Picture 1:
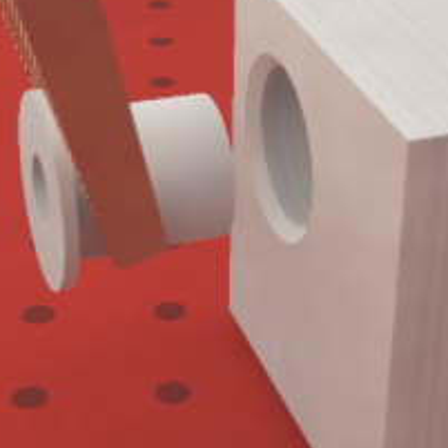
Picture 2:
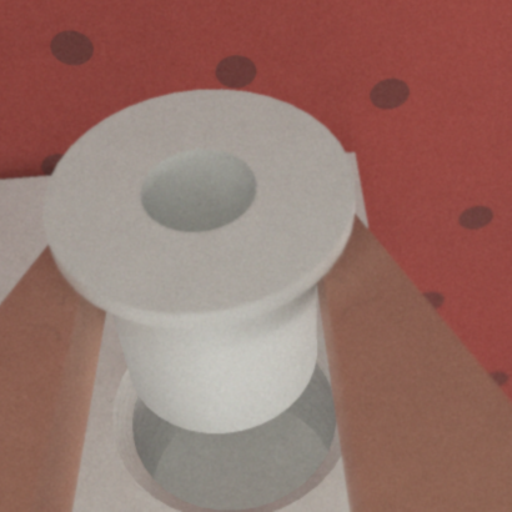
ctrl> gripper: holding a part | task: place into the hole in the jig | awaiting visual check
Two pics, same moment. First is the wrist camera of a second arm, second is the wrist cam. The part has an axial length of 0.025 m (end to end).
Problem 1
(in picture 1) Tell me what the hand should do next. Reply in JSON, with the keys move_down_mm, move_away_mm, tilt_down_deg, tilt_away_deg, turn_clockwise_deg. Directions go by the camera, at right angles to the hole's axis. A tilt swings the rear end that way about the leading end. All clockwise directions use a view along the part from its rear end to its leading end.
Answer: {"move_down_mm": -0.9, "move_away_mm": -0.1, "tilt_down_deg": 0, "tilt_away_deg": 0, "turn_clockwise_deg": 0}
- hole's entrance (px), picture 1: [276, 148]
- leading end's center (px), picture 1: [211, 164]
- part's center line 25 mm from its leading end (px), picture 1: [40, 191]
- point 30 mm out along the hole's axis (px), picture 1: [76, 179]
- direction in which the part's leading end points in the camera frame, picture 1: [0.92, -0.13, 0.36]
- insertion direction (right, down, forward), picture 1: [0.92, -0.13, 0.36]
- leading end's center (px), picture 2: [222, 348]
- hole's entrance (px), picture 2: [232, 404]
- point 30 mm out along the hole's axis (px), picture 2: [207, 233]
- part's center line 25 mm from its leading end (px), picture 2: [198, 189]
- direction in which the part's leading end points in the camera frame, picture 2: [0.06, 0.68, 0.73]
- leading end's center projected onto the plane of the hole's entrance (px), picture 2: [229, 398]
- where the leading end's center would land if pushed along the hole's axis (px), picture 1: [277, 154]

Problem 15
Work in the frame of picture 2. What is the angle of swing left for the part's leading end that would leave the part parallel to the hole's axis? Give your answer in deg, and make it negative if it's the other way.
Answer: 0
